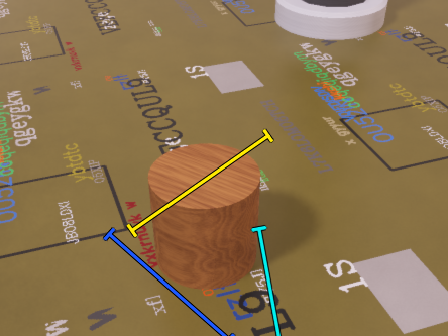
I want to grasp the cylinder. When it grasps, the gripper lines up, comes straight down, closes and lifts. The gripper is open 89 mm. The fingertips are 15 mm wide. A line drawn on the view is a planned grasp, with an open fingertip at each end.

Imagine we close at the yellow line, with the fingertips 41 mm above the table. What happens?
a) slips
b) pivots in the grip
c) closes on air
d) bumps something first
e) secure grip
e
